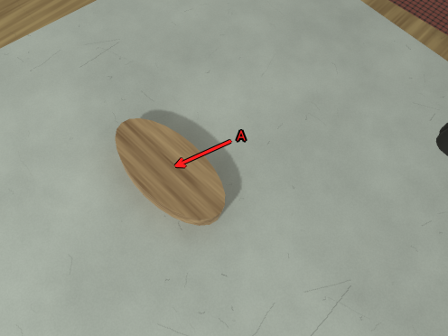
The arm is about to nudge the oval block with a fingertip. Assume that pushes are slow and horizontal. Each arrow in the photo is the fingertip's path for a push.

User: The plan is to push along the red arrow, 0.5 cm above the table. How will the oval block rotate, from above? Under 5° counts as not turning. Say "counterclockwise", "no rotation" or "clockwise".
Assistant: no rotation
